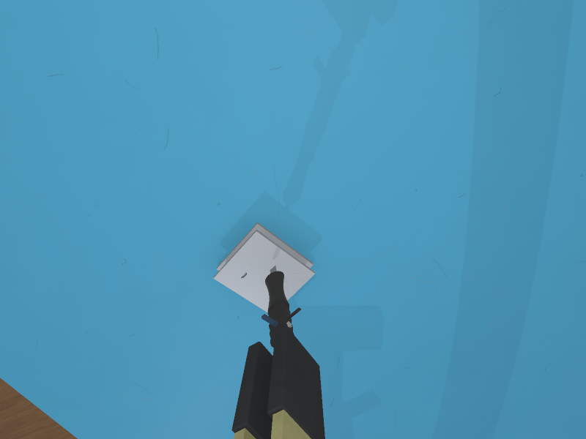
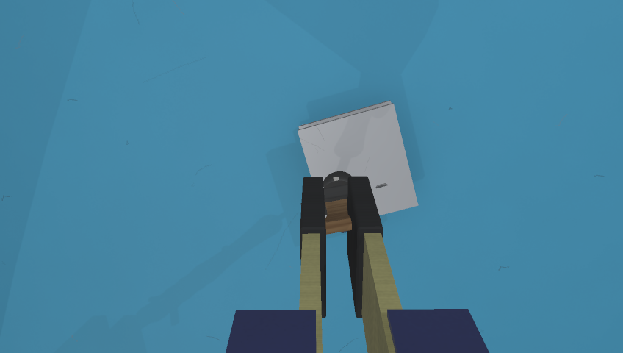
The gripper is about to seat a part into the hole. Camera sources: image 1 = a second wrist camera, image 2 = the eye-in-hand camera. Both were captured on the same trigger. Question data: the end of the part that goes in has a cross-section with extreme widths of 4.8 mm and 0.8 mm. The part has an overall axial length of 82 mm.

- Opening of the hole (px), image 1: (244, 275)
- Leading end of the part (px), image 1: (273, 267)
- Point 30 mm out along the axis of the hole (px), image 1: (238, 308)
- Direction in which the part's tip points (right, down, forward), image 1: [-0.15, -0.47, 0.87]
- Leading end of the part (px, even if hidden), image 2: (338, 178)
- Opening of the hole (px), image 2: (381, 185)
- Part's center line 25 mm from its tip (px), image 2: (338, 189)
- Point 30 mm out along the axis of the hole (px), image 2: (389, 207)
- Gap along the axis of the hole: 3.3 mm
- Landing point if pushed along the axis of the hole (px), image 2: (338, 176)
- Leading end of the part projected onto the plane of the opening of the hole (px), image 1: (273, 264)
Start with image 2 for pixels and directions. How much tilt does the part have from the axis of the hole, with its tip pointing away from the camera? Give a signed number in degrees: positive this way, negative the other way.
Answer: +7
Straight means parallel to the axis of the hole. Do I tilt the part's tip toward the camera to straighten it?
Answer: Yes.
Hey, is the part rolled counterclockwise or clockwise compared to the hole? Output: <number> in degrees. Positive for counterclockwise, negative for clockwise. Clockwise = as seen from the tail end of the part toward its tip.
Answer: -5
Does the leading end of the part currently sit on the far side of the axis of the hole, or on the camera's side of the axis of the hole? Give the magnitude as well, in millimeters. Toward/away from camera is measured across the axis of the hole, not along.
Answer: 8.5 mm to the camera's side
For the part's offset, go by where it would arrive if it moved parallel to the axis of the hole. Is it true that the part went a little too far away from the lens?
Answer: No
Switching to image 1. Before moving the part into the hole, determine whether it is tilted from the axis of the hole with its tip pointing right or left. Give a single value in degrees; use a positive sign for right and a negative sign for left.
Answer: -6
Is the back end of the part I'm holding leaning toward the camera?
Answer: No.
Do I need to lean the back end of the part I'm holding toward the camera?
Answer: Yes.
